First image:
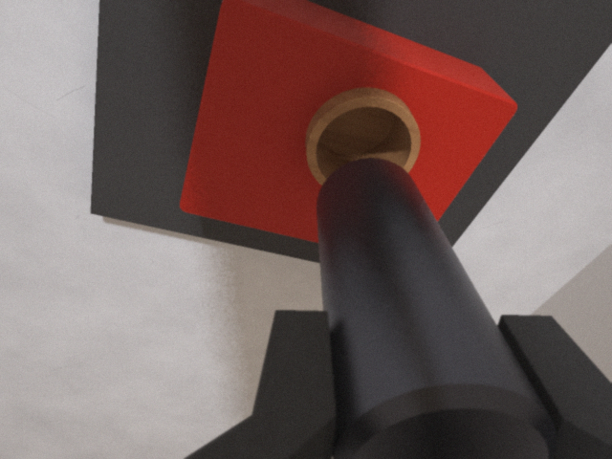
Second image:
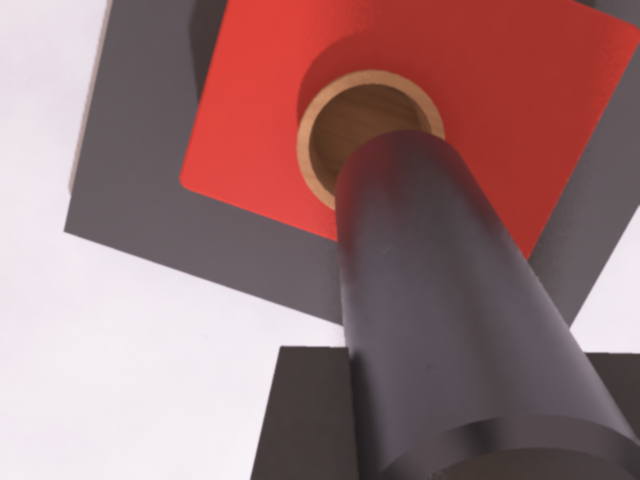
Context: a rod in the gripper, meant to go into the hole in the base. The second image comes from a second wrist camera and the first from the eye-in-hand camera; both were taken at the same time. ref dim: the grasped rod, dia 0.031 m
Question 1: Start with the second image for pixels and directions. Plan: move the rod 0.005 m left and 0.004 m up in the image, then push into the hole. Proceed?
Not yet. Swing the rod's rear end 3° left and 11° up in the image, pivoting on its tip. Then make that move, and push it straight in.
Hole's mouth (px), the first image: [363, 151]
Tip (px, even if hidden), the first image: [366, 203]
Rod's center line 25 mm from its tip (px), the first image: [379, 246]
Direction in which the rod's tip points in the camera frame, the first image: [-0.01, -0.50, 0.87]
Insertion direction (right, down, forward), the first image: [-0.05, -0.65, 0.75]
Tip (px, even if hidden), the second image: [401, 191]
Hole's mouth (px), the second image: [370, 148]
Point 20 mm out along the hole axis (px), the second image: [374, 160]
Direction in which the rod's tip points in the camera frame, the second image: [-0.01, -0.50, 0.87]
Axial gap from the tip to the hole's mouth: 0.037 m
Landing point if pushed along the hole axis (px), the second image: [388, 161]
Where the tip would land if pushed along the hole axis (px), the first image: [350, 142]
